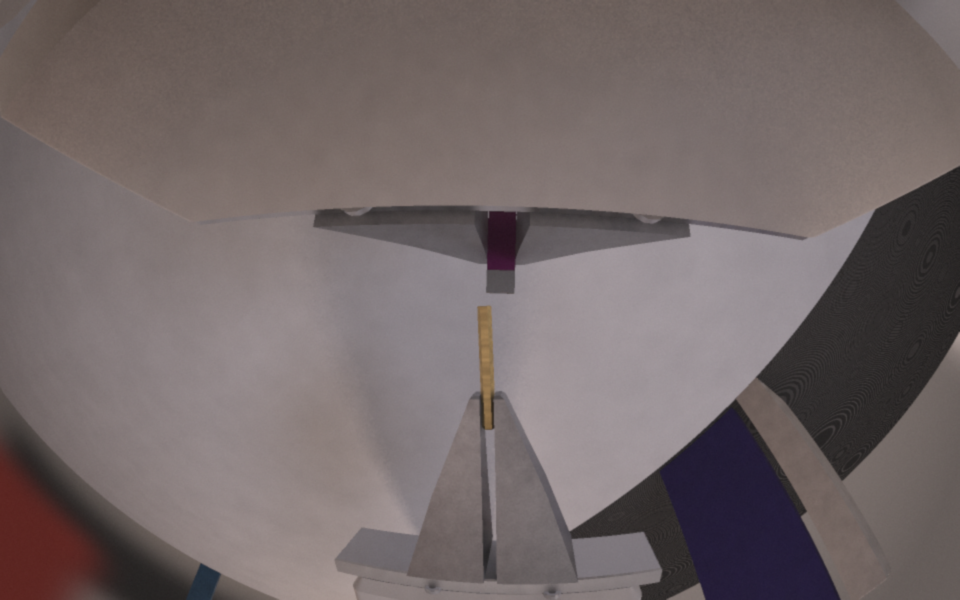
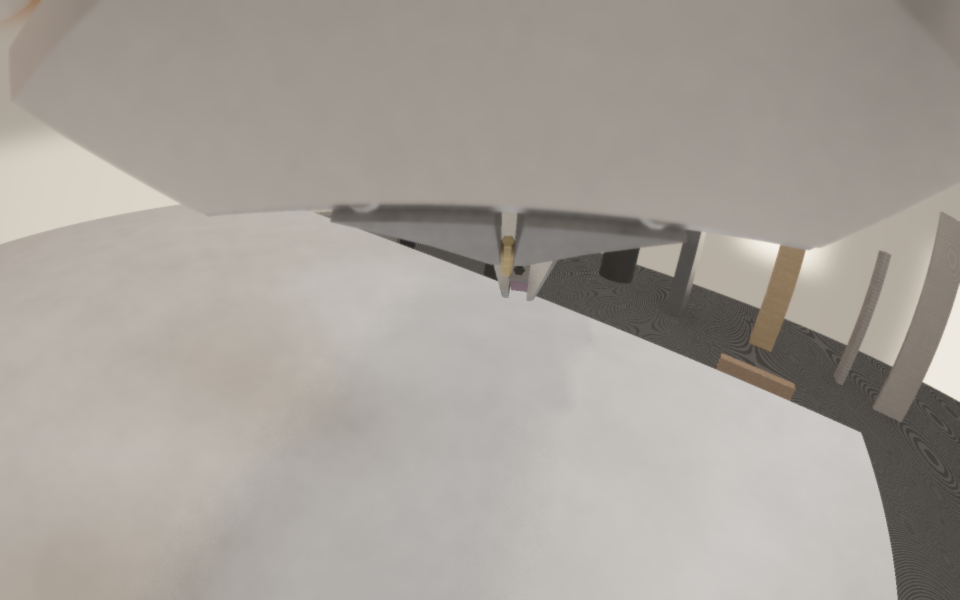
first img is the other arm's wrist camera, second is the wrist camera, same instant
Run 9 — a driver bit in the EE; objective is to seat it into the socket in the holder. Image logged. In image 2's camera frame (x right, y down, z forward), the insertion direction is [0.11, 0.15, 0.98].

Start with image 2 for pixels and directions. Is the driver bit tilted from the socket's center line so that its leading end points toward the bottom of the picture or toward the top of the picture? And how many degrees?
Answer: 0°
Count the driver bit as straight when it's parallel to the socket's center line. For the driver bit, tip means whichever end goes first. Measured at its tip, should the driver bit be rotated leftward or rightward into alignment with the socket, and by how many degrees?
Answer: Rightward, 4°
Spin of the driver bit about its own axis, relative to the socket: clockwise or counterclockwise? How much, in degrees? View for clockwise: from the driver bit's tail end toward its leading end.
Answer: 5° counterclockwise
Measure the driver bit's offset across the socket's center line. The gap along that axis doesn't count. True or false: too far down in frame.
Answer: True
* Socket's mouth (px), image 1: [500, 293]
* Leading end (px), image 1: [484, 305]
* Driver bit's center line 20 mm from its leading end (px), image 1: [487, 383]
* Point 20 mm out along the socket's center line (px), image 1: [497, 372]
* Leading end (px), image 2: [506, 271]
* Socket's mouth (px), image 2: [519, 269]
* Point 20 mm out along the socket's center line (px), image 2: [517, 253]
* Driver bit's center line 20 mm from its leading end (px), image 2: [507, 254]
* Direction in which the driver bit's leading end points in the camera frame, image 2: [0.04, 0.16, 0.99]
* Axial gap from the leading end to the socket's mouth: 3 mm
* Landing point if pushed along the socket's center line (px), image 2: [506, 274]
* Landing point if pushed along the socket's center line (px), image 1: [484, 292]
